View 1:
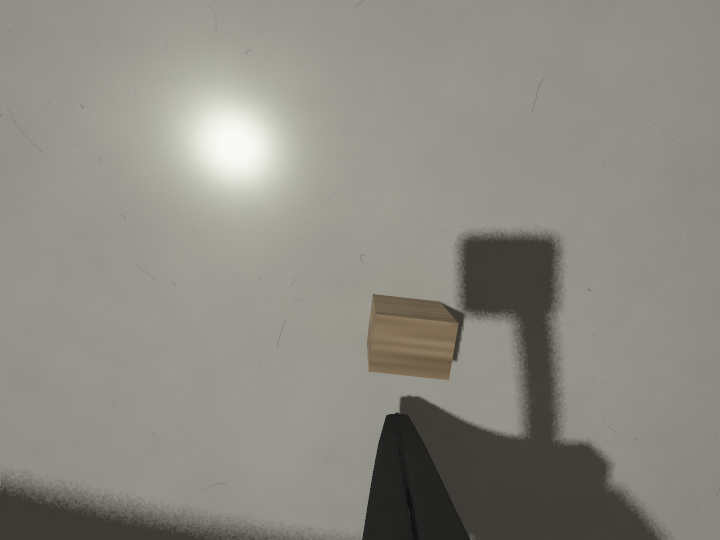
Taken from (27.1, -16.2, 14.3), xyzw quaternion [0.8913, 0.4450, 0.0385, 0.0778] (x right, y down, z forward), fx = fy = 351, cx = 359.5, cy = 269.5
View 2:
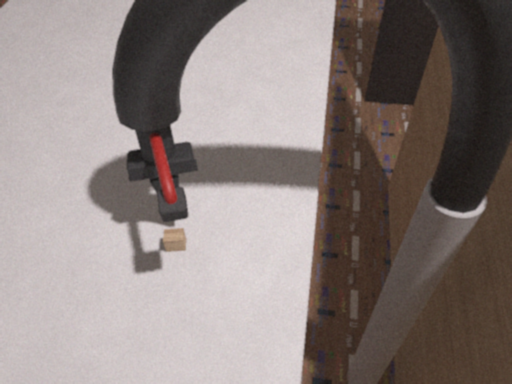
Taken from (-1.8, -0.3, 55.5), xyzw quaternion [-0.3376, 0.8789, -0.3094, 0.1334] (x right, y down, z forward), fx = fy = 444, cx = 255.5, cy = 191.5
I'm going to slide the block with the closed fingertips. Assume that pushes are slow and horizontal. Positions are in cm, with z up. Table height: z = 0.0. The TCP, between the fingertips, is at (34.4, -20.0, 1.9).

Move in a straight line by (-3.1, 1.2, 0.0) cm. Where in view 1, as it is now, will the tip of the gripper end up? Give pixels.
(374, 342)

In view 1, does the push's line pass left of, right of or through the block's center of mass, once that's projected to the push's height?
Left of it

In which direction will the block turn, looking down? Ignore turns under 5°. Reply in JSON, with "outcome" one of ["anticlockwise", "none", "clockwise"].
{"outcome": "clockwise"}
